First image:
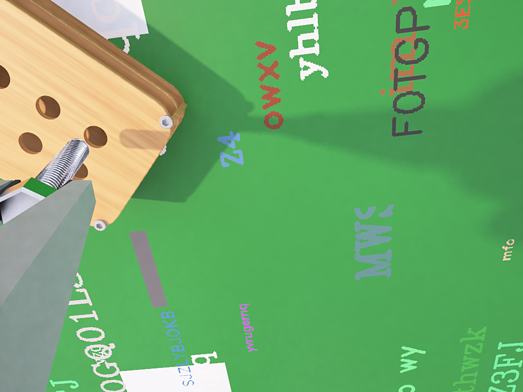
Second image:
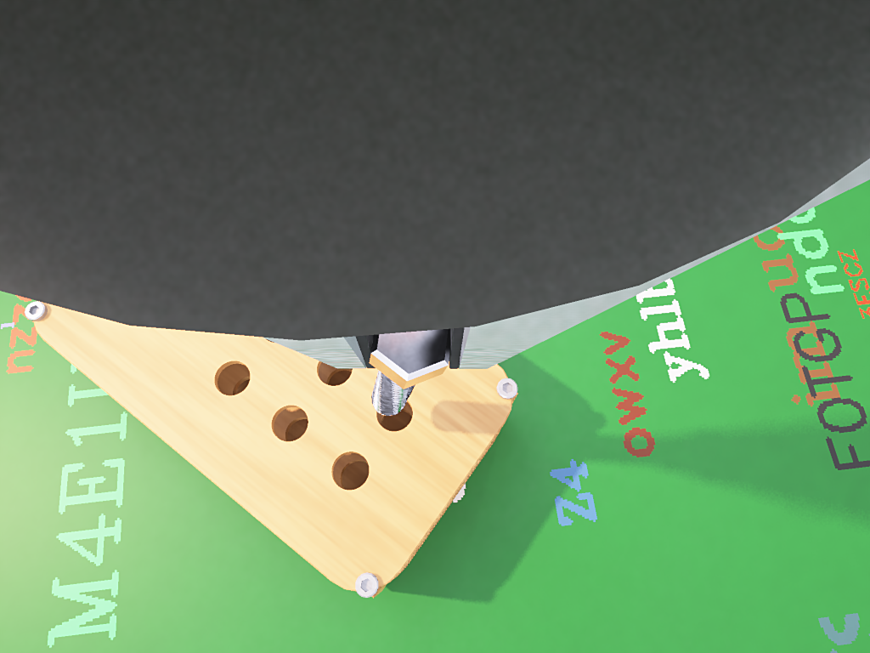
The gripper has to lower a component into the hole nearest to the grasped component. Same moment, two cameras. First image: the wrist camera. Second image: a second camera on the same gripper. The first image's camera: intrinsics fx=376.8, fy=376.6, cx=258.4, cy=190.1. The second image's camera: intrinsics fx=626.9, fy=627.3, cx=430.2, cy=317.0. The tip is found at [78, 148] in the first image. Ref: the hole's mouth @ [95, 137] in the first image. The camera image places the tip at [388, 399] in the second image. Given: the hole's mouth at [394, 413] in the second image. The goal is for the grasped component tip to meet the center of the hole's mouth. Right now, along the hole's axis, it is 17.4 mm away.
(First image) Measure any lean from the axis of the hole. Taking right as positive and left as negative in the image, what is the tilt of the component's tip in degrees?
-9°
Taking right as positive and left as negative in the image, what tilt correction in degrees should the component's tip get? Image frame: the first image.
9°
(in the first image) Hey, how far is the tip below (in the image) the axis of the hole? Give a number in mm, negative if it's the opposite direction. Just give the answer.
-0.4
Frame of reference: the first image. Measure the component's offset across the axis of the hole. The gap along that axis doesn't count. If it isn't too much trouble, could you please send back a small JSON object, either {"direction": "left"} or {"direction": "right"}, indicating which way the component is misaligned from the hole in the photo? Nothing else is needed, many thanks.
{"direction": "left"}
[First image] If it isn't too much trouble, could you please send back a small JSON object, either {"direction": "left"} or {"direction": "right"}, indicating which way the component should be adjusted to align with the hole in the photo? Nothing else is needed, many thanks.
{"direction": "right"}
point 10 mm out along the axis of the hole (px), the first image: [87, 143]
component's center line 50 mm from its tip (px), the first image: [36, 200]
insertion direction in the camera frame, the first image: [0.00, -0.44, 0.90]
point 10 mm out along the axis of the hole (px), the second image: [392, 406]
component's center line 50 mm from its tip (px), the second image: [408, 349]
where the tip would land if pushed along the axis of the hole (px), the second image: [392, 411]
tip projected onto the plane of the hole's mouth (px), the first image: [93, 136]
